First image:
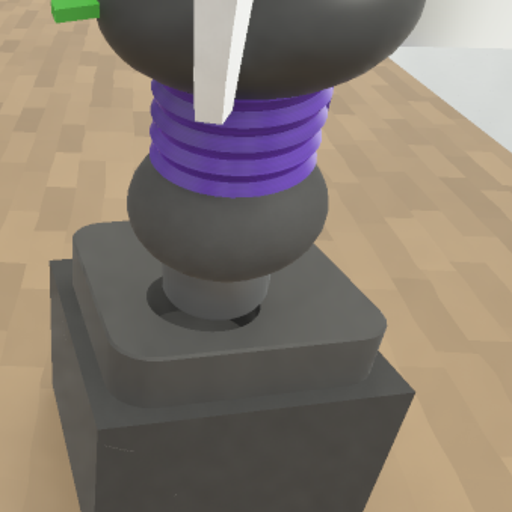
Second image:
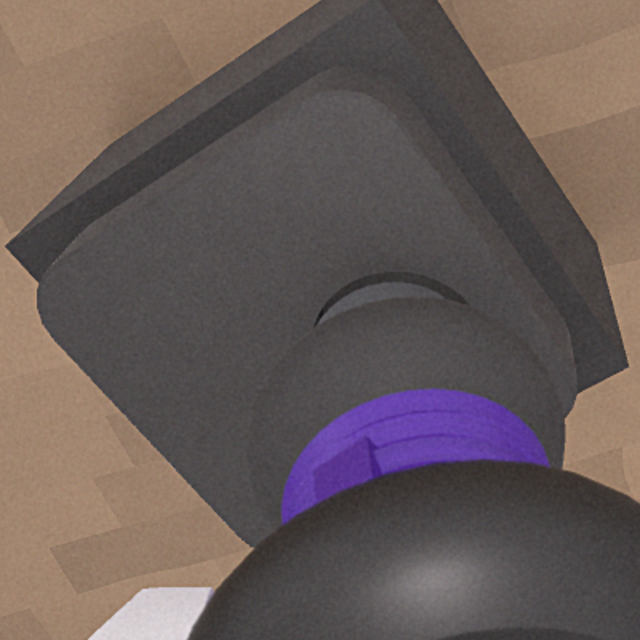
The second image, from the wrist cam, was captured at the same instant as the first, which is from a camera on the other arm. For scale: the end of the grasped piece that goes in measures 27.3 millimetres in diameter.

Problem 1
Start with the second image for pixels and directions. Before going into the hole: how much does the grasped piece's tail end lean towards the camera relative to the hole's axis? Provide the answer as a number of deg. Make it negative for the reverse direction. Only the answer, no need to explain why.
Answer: +2
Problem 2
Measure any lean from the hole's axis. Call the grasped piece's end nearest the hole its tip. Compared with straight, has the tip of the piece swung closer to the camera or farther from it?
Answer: farther
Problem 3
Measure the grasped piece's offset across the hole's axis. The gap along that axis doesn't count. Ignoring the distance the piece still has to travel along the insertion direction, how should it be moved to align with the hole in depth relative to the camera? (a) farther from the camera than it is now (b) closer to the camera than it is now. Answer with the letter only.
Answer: a
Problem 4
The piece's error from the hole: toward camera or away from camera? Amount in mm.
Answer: Toward camera, 2 mm.
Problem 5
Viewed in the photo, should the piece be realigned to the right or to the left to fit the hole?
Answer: Right
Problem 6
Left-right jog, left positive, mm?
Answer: -1 mm
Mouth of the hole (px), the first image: (202, 298)
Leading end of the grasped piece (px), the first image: (213, 285)
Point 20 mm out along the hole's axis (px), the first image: (213, 230)
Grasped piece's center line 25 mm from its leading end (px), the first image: (224, 205)
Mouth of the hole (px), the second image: (398, 350)
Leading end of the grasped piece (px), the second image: (389, 351)
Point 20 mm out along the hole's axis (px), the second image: (389, 418)
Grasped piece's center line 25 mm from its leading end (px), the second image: (407, 441)
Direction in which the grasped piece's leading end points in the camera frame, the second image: [-0.16, -0.40, 0.90]
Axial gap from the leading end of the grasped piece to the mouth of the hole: 4 mm
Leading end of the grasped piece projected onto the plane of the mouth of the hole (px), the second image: (391, 339)
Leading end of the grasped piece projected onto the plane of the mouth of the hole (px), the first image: (211, 298)
